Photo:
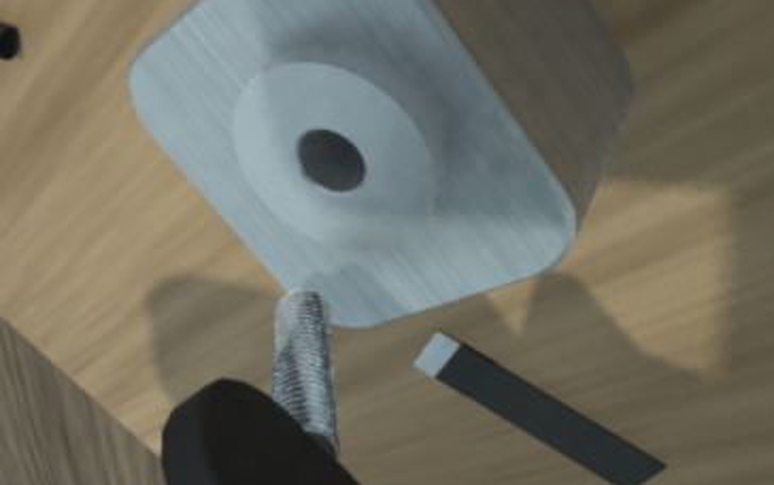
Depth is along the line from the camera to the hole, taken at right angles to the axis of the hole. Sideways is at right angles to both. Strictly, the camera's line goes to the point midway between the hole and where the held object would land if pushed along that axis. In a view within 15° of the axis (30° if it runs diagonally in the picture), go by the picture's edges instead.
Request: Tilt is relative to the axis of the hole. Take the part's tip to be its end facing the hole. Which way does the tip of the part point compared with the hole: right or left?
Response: Left
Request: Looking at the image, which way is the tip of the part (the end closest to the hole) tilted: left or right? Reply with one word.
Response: left
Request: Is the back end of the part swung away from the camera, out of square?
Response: No
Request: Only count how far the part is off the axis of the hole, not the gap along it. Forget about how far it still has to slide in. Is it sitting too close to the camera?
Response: No
